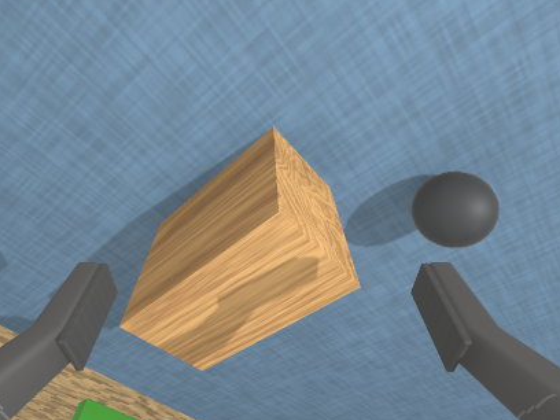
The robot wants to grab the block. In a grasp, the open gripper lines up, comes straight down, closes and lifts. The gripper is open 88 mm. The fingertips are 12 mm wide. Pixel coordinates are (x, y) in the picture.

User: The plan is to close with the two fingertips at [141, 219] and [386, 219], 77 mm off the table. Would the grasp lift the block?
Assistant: No
